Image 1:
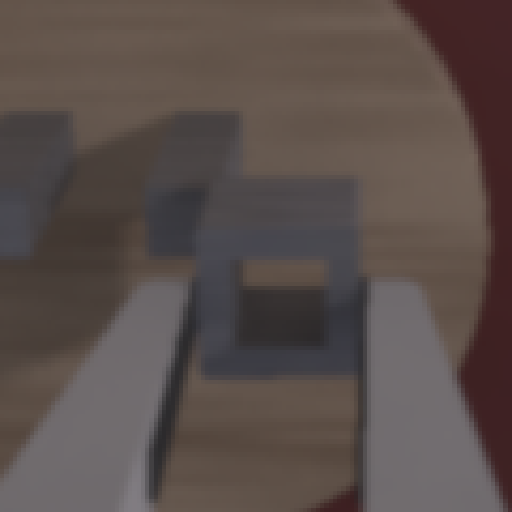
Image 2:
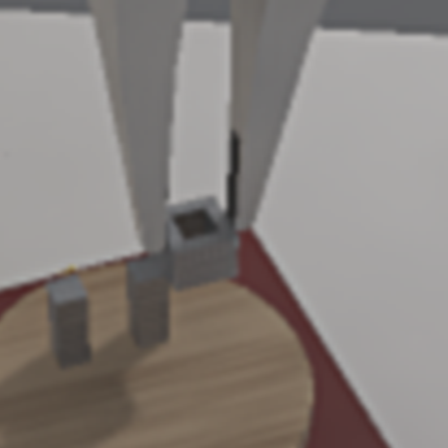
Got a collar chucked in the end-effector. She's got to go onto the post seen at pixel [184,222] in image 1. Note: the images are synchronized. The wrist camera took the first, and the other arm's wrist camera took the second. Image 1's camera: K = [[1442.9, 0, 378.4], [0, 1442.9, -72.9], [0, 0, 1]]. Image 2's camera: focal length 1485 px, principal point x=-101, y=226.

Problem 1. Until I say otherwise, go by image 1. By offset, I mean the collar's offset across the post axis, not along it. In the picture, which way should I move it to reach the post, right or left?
left
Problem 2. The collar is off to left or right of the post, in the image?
Right
